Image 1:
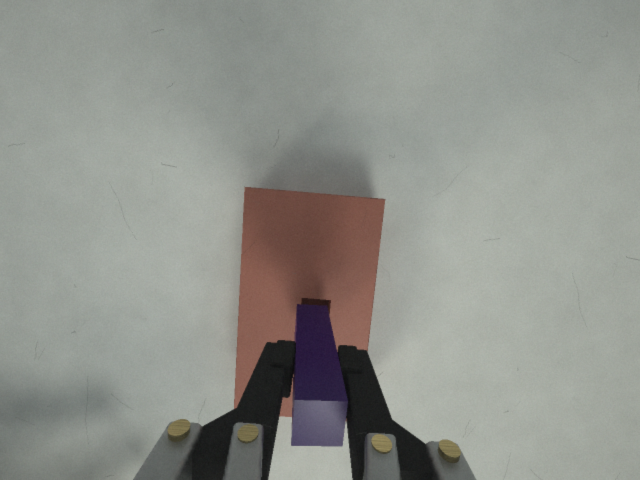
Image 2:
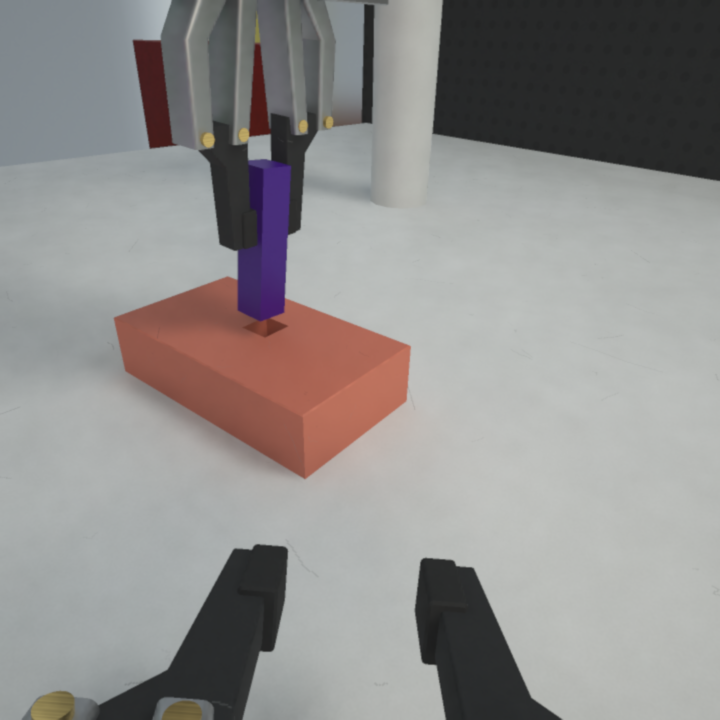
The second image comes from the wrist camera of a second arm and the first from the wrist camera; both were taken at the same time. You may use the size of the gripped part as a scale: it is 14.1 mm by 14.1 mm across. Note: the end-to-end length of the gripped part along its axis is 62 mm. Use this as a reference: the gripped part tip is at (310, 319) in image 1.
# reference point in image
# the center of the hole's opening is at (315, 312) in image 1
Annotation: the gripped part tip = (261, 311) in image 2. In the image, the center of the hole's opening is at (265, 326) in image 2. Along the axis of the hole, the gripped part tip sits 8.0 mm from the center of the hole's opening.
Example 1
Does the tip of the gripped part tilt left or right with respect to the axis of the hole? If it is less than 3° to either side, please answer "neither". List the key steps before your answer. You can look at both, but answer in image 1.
Tip at (310, 319)
50 mm back along its center line: (316, 393)
If it were straight, that would be at (305, 385)
The difference has a component of 11.4 px right
At about 3.28 px/mm, that's 11.4 / 3.28 = 3.5 mm
Its back end leans asin(3.5 / 50) = 4° that way, so its tip points left
Answer: Left

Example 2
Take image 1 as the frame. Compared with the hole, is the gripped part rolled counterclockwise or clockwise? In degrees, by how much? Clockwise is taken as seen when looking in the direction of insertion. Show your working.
Across its tip, its midline runs from (295, 318) to (325, 319)
Matched to the hole, that would run from (295, 318) to (325, 319)
So it's rolled about 0°
Answer: 0°

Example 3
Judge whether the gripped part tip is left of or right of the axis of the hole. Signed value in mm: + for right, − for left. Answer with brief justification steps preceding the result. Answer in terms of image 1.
Tip at (310, 319), hole at (315, 312)
Gap along the axis ≈ 8.0 mm
Pushed straight in, it lands at (311, 312)
Its miss has a component of 3.8 px left
Scale that way ≈ 2.02 px/mm
Offset = 3.8 / 2.02 = 1.9 mm
Answer: -1.9

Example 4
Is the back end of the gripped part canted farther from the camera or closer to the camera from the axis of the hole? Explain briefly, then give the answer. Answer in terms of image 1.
Tip at (310, 319)
50 mm back along its center line: (316, 393)
If it were straight, that would be at (305, 385)
The difference has a component of 7.4 px farther from the camera
At about 3.01 px/mm, that's 7.4 / 3.01 = 2.5 mm
Its back end leans asin(2.5 / 50) = 3° that way, so its tip points closer to the camera
Answer: Farther
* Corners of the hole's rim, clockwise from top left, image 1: (301, 297), (331, 300), (328, 327), (299, 325)
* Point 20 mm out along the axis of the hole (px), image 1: (314, 330)
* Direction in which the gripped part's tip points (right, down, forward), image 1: [-0.07, -0.20, 0.98]
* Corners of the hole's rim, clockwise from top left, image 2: (242, 327), (266, 316), (288, 326), (264, 337)
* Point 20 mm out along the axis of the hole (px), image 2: (262, 284)
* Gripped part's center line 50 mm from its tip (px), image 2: (263, 194)
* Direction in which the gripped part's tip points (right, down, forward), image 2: [-0.10, 0.87, 0.48]
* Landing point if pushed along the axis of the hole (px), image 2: (262, 328)

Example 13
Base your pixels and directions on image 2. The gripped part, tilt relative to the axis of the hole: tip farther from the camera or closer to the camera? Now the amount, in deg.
Closer, 1°

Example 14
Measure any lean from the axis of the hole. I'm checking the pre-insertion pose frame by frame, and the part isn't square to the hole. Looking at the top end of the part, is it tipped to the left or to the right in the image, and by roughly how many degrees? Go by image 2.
To the right, about 5°
